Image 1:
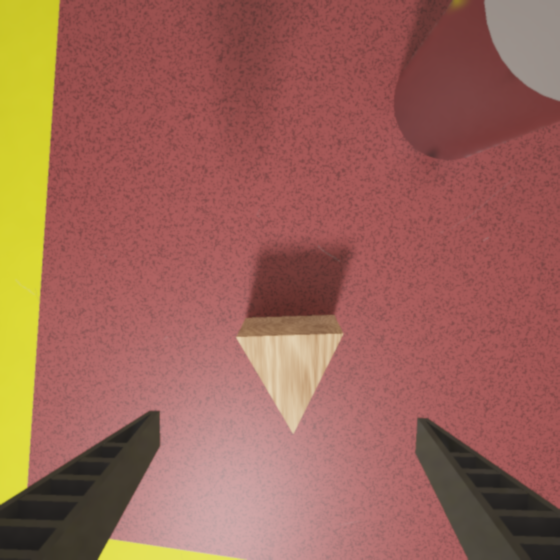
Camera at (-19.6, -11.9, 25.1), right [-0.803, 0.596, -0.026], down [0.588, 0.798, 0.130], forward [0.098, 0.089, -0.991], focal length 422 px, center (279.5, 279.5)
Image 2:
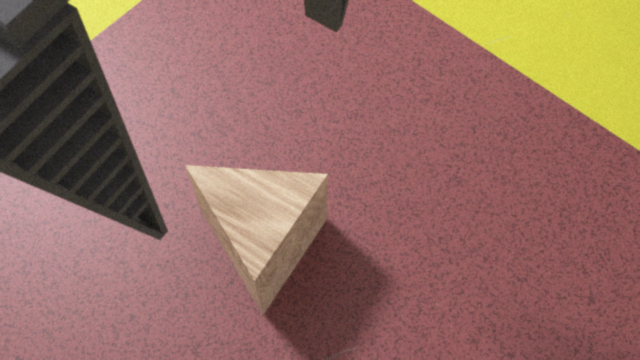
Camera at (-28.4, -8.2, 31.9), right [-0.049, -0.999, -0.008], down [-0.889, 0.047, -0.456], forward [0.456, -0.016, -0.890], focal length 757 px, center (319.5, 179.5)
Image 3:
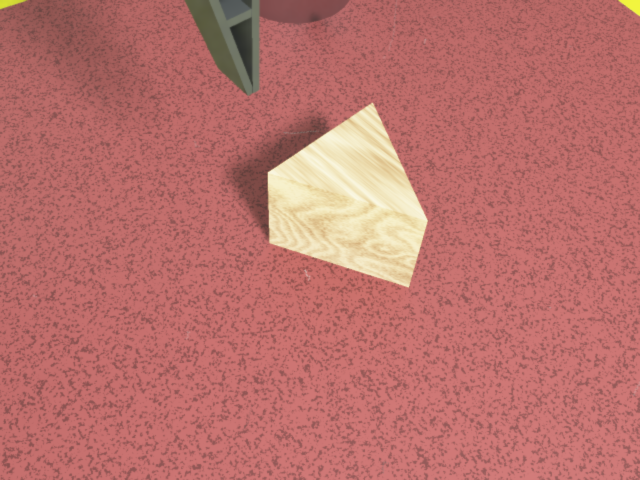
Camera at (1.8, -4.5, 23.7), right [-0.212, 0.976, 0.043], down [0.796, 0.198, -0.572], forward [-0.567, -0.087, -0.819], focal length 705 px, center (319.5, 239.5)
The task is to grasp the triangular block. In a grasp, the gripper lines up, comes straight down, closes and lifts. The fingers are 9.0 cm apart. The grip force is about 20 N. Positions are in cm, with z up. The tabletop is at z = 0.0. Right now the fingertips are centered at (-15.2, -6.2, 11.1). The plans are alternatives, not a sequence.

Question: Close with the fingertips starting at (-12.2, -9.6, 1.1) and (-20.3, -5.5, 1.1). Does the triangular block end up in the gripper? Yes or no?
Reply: Yes

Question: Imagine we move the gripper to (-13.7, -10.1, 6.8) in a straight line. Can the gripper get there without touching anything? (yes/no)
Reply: yes

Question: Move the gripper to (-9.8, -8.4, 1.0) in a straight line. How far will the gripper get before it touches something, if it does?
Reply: About 7.7 cm
